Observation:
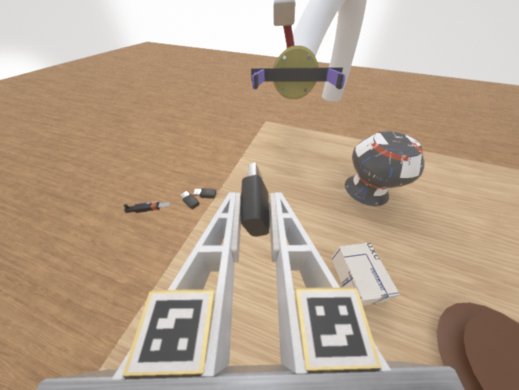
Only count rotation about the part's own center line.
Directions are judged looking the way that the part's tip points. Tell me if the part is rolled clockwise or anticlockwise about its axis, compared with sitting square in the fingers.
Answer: Anticlockwise

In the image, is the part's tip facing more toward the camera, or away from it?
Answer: Away

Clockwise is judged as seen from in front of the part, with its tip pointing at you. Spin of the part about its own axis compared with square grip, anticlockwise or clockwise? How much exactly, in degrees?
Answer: 20.4° clockwise

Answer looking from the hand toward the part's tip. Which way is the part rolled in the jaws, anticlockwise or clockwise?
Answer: Anticlockwise

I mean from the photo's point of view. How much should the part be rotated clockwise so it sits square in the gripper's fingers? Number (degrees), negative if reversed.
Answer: 20.4
